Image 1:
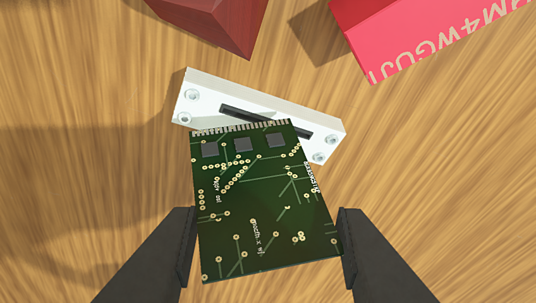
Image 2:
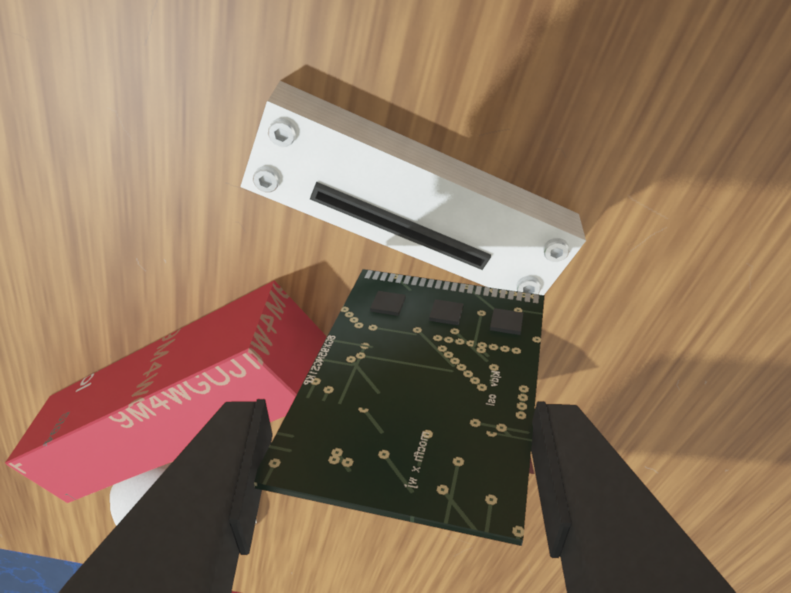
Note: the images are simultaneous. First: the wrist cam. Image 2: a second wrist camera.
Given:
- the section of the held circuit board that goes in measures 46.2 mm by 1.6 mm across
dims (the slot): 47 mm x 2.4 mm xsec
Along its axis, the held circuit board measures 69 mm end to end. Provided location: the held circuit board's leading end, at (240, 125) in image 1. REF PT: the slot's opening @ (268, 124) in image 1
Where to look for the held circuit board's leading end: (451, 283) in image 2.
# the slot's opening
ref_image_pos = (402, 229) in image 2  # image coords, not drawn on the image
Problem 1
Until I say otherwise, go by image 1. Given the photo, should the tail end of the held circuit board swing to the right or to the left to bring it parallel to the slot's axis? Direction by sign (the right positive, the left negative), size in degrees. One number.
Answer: -9

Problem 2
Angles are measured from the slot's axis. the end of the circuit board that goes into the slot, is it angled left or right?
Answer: left

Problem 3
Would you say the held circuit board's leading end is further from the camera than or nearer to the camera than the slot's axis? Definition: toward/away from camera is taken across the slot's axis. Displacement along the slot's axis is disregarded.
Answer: nearer

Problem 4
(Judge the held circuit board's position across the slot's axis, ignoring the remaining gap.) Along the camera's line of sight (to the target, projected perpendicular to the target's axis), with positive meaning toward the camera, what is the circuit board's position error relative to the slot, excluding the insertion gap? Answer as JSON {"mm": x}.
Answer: {"mm": 9}

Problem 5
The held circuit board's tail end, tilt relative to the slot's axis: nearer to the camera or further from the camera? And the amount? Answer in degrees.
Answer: 4 degrees further

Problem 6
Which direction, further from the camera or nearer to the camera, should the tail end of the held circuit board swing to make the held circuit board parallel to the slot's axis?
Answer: nearer

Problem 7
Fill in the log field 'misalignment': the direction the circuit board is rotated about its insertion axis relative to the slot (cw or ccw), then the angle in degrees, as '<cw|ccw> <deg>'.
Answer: ccw 23

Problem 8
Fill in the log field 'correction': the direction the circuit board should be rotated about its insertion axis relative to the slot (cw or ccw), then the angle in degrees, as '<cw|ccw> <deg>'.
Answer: cw 23

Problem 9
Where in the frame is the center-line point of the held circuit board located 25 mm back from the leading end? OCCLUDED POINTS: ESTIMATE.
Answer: (250, 165)

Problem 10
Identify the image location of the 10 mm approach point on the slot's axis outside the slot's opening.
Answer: (269, 136)

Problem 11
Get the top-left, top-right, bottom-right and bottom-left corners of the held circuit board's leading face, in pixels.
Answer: (189, 131), (289, 117), (288, 120), (190, 133)

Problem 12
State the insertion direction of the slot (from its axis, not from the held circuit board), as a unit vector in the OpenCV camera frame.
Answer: [-0.06, -0.68, 0.73]

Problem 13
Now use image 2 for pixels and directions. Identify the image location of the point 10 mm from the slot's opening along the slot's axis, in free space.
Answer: (399, 252)

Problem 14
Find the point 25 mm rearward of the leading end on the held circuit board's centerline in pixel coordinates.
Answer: (432, 346)

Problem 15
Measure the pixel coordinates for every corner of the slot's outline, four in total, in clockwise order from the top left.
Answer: (318, 190), (485, 260), (480, 266), (315, 198)

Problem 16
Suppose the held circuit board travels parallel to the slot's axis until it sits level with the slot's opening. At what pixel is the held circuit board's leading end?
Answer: (451, 258)

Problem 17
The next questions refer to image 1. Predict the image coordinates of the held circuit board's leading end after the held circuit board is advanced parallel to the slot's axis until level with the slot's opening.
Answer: (240, 111)
